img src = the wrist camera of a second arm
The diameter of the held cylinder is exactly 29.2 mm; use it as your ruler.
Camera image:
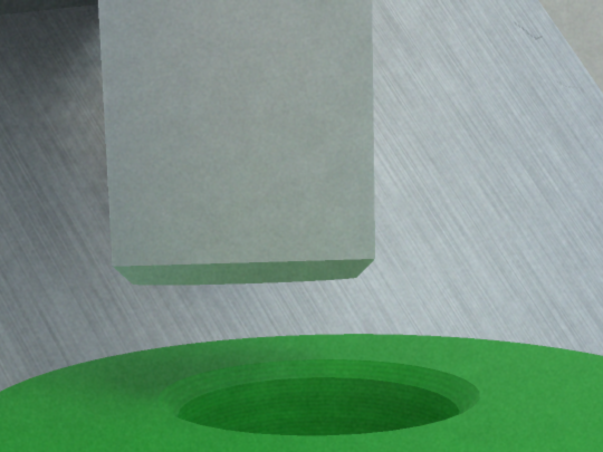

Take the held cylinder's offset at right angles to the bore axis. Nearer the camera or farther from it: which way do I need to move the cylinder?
Nearer the camera.

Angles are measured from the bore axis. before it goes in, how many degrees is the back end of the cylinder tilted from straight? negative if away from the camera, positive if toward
-3°

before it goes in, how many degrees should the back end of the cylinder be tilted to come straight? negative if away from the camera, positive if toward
+3°

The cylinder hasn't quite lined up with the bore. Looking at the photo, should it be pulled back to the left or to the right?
It should be pulled back to the right.
